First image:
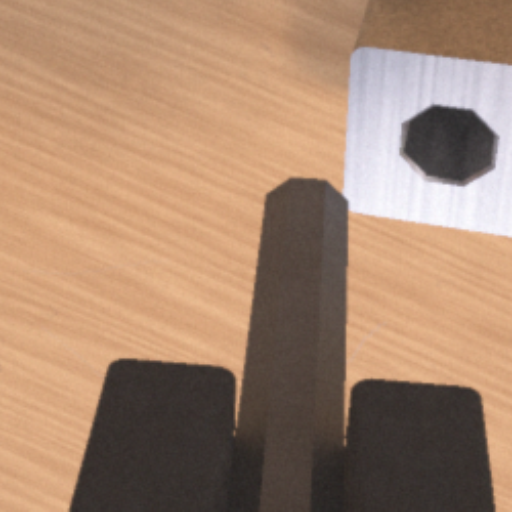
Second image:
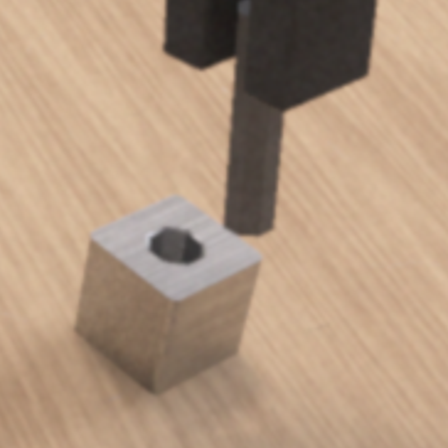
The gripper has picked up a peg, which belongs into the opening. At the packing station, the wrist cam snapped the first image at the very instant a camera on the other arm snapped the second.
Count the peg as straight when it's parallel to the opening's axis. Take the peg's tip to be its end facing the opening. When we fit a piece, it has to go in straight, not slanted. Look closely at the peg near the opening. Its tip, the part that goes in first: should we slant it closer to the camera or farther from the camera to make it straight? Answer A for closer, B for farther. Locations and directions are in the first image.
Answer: A
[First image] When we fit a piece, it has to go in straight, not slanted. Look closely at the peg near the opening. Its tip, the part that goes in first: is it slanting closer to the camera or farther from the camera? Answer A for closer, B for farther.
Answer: B
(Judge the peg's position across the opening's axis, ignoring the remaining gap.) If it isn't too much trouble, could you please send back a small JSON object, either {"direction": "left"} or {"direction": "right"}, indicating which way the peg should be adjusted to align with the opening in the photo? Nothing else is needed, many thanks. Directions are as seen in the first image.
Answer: {"direction": "right"}
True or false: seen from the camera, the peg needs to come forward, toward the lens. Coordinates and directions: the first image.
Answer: True
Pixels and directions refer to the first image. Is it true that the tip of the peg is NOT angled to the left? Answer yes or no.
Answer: no
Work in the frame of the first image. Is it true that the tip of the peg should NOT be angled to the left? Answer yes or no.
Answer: yes
